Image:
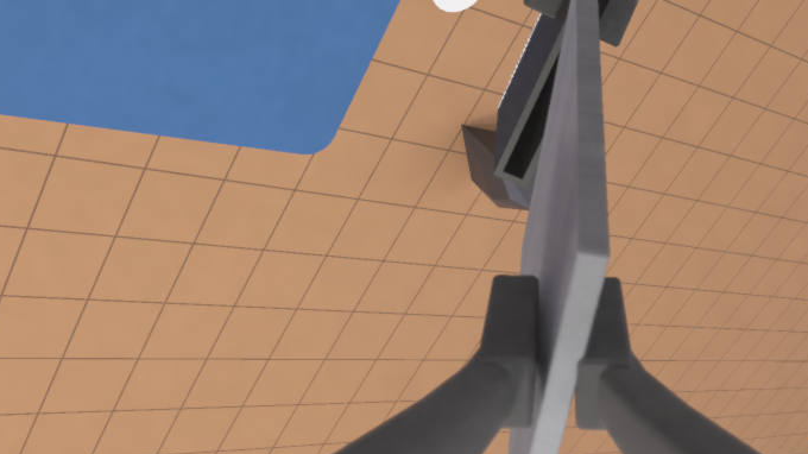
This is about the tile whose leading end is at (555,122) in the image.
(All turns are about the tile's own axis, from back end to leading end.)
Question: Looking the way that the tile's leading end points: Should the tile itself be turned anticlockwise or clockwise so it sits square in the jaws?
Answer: Anticlockwise

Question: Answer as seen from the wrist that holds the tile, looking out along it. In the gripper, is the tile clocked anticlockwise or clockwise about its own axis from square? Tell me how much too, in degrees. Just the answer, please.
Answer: 10° clockwise

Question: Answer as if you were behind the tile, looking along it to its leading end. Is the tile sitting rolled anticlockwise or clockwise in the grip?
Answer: Clockwise
